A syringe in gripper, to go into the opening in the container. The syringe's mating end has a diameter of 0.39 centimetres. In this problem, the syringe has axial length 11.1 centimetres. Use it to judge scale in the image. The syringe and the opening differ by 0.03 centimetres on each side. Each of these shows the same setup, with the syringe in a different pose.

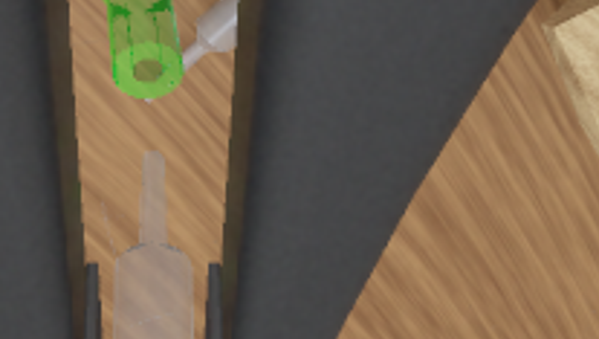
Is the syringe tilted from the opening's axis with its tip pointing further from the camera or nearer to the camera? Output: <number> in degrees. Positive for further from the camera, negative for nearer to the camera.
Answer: -1
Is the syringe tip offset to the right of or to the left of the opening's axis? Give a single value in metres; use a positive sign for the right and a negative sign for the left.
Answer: -0.0008
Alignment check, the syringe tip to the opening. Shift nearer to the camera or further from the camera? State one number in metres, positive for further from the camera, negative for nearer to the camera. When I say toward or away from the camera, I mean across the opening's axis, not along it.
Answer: -0.0059
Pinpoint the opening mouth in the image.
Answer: (148, 71)
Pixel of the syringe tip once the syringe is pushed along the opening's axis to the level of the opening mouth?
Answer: (146, 102)

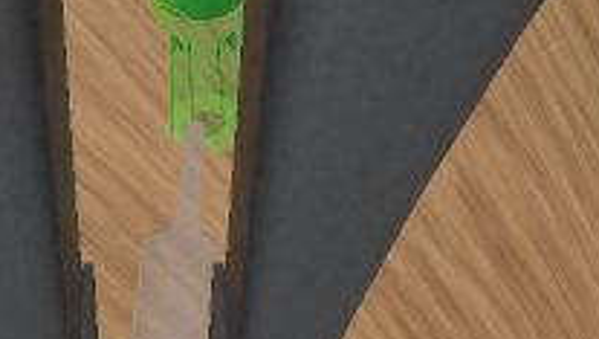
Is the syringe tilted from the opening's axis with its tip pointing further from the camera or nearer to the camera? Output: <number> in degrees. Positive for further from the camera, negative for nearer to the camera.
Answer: -6
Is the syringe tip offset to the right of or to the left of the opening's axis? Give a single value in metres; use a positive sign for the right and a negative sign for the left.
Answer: -0.0017
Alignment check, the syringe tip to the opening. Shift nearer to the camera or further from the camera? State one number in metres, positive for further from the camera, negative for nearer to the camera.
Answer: +0.0004
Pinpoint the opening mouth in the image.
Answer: (208, 123)
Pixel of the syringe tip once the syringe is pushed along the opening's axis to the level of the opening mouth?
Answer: (195, 121)

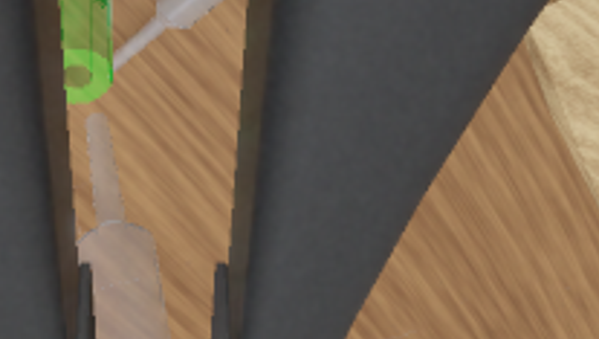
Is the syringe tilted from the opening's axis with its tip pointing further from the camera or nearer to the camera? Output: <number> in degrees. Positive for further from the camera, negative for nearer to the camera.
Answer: -5
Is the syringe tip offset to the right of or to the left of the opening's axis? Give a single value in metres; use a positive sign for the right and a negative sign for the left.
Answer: +0.0027
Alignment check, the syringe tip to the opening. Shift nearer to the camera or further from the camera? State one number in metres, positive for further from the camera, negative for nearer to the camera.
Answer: +0.0013
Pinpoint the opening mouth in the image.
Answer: (76, 76)
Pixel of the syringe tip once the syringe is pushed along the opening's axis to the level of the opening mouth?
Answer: (95, 69)

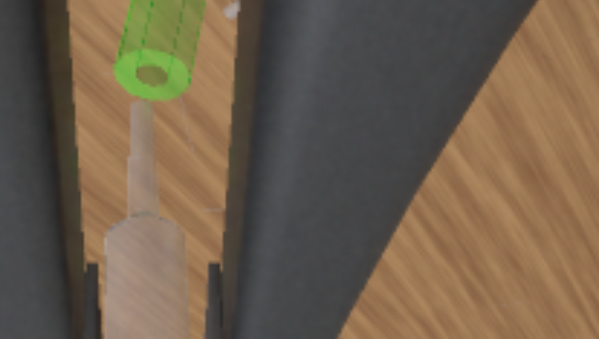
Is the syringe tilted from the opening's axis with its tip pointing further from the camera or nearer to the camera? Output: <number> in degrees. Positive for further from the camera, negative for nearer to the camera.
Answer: +3
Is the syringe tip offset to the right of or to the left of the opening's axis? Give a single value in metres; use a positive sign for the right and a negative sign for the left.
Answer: -0.0005
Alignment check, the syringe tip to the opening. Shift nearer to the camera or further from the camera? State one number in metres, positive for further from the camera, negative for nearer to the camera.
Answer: -0.0013
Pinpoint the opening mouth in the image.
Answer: (152, 75)
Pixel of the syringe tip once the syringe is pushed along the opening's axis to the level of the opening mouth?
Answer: (147, 81)

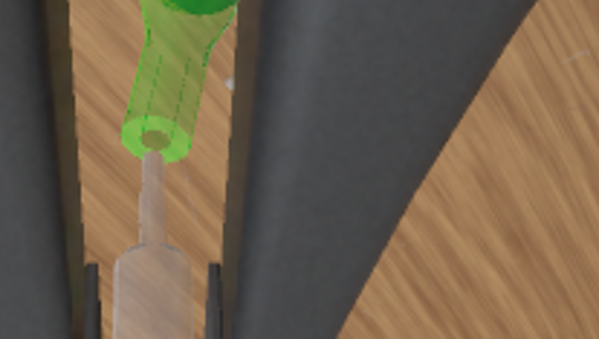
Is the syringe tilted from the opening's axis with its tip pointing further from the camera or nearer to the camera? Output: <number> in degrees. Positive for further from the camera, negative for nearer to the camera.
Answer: +9
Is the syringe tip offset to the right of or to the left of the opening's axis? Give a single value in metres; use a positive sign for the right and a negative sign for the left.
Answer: +0.0003
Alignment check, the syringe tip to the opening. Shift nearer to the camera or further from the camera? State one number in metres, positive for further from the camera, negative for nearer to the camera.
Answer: +0.0035
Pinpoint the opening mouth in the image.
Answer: (155, 140)
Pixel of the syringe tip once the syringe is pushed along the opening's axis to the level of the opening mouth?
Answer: (161, 125)

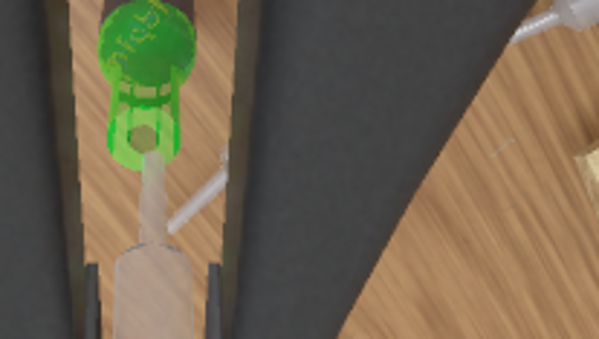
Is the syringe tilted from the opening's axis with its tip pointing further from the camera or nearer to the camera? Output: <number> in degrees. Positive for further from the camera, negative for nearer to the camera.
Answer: -14
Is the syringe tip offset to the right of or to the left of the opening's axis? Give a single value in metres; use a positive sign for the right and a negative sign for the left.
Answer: +0.0014
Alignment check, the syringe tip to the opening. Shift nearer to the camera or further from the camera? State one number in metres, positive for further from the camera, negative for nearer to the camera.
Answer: -0.0029
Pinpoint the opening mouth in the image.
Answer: (143, 139)
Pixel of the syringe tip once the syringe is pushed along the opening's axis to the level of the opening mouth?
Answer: (153, 157)
